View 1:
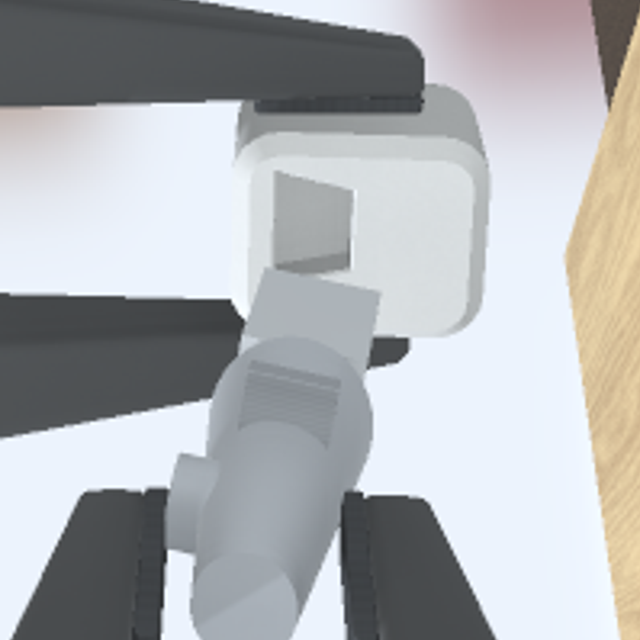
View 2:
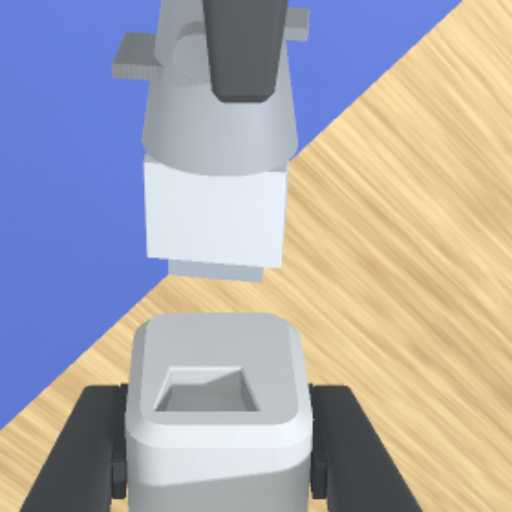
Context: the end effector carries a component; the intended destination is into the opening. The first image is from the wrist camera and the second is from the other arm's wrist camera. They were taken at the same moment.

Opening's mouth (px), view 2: (206, 388)
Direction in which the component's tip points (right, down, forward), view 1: [0.17, -0.30, 0.94]
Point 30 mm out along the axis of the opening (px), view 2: (206, 223)

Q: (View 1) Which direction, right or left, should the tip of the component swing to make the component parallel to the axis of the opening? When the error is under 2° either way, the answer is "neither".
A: Left

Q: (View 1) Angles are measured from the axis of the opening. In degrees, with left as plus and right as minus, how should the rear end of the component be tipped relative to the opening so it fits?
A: -7°

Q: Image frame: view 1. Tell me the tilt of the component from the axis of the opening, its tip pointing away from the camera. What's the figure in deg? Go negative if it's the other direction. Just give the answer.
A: 0
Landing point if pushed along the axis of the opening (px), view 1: (313, 242)
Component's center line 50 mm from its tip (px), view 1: (248, 590)
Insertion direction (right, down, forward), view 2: [0.00, 0.91, 0.41]
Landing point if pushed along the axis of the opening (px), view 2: (217, 387)

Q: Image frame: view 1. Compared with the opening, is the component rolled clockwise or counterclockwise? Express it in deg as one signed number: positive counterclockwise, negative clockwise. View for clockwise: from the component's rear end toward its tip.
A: -7

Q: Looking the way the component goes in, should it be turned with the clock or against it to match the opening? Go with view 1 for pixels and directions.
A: Against it

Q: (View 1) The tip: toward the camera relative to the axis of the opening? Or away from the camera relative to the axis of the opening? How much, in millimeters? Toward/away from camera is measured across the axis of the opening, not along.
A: Away, 2 mm

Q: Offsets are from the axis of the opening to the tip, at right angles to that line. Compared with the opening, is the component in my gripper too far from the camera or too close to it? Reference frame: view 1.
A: It's too far from the camera.
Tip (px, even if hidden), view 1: (315, 329)
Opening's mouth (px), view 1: (313, 229)
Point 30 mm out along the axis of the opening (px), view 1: (315, 343)
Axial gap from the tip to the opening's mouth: 23 mm
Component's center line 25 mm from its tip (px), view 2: (219, 118)
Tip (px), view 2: (218, 261)

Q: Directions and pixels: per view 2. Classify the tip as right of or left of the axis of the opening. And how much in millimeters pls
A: Right, 2 mm
